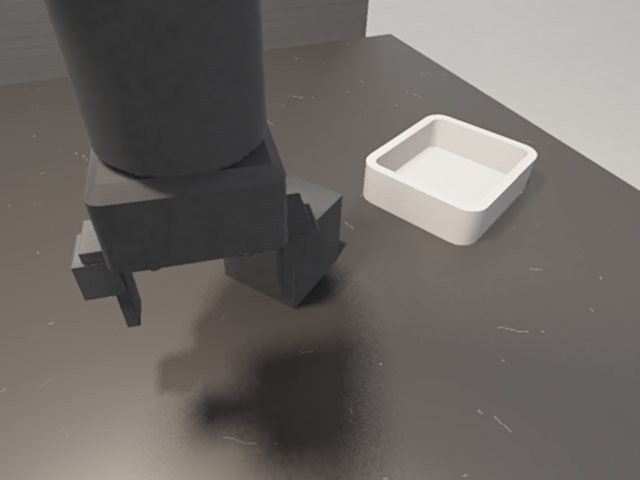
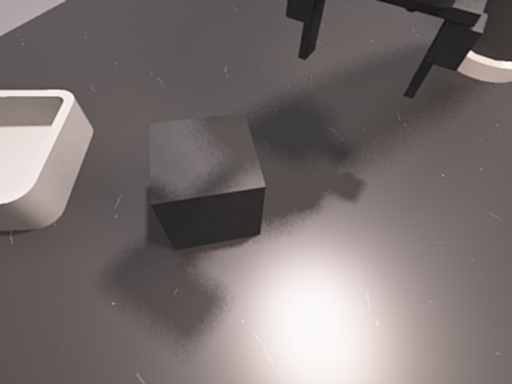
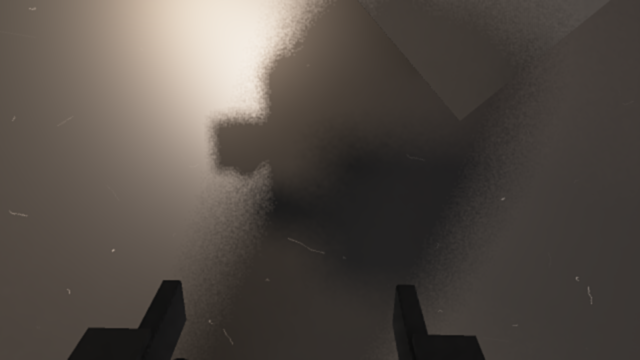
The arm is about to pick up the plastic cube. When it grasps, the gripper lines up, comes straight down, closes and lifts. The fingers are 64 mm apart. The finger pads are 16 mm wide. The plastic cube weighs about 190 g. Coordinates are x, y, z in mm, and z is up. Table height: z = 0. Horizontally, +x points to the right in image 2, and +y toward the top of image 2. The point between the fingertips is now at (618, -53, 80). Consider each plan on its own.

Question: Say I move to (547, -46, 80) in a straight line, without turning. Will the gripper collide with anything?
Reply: No.

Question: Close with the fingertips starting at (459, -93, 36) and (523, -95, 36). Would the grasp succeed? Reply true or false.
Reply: false

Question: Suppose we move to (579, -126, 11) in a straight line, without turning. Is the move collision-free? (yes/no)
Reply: no
